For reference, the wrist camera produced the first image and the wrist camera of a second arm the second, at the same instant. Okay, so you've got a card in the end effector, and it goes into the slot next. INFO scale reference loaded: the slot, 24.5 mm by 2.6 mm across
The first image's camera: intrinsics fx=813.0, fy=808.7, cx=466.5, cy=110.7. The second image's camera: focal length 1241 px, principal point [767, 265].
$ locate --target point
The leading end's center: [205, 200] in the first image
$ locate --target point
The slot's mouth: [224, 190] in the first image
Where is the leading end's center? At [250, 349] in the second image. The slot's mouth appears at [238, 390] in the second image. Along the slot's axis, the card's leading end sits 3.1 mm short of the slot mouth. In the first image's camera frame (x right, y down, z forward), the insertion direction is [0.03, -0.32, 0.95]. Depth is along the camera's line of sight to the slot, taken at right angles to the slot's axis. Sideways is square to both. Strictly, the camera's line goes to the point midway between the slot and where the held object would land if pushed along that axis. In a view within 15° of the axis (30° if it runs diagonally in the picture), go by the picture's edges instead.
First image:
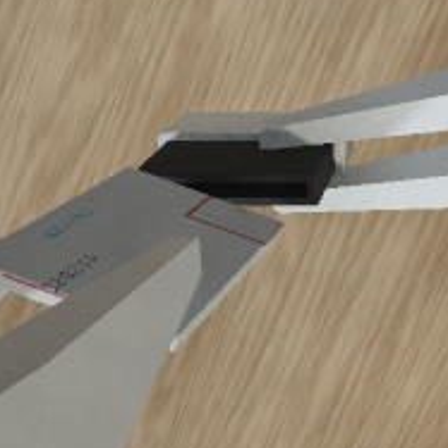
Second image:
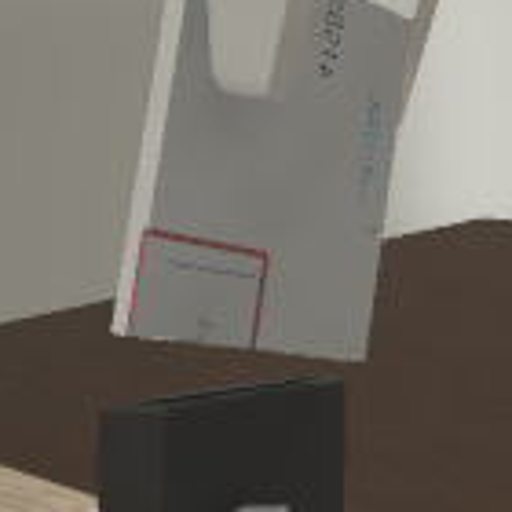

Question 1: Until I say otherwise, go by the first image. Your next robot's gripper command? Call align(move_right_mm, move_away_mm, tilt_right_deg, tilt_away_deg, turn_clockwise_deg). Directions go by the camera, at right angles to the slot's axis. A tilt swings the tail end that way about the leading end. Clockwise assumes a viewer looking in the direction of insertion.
align(1.4, -1.3, 8, 0, -19)
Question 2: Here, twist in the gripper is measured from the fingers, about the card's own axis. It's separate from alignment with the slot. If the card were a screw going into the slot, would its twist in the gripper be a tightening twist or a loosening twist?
It would be a tightening twist of 18.9 degrees.
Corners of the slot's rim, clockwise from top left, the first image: [141, 183], [307, 182], [308, 197], [143, 198]
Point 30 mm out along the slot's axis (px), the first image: [142, 300]
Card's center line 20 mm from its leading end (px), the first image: [130, 258]
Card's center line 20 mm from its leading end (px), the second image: [286, 111]
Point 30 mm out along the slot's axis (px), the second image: [245, 16]
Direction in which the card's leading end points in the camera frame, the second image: [-0.10, 0.99, -0.12]
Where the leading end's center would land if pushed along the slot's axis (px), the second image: [249, 388]
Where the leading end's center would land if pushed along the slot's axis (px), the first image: [212, 191]
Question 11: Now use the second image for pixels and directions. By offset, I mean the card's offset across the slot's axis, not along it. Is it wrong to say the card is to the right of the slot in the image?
No
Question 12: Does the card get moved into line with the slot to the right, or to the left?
left
